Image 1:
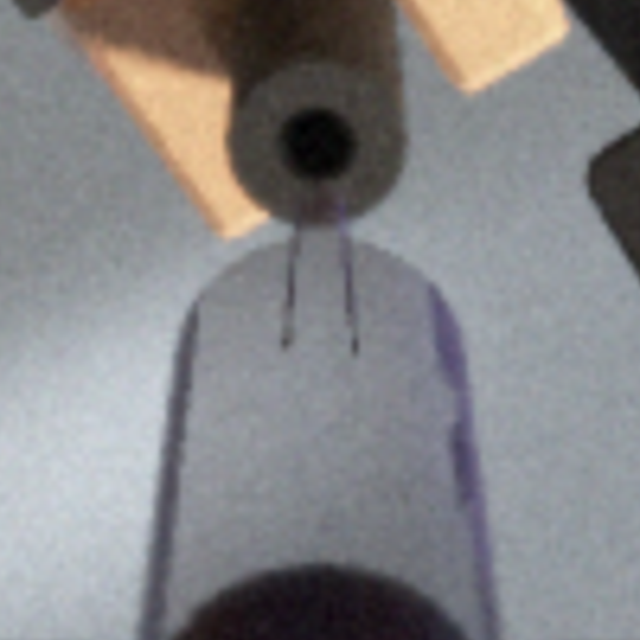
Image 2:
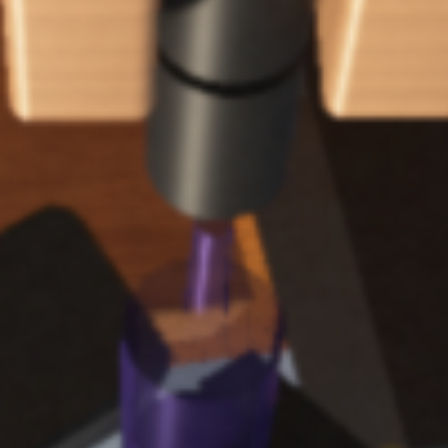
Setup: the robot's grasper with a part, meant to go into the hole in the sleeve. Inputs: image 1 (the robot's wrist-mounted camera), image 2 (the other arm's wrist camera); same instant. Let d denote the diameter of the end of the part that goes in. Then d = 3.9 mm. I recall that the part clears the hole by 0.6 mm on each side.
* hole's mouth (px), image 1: (316, 145)
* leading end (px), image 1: (320, 210)
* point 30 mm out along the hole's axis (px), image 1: (315, 382)
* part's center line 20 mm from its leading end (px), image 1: (320, 377)
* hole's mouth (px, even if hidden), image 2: (217, 160)
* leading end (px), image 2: (214, 220)
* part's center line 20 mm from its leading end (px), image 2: (204, 330)
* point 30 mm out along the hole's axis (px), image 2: (201, 332)
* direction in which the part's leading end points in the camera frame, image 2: [0.07, -0.49, -0.87]
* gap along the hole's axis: 8.4 mm
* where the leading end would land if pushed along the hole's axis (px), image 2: (219, 166)
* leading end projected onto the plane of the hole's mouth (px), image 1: (320, 154)
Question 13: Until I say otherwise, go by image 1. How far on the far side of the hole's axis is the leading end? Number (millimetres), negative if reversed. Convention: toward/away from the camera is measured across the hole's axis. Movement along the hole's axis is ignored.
0.6
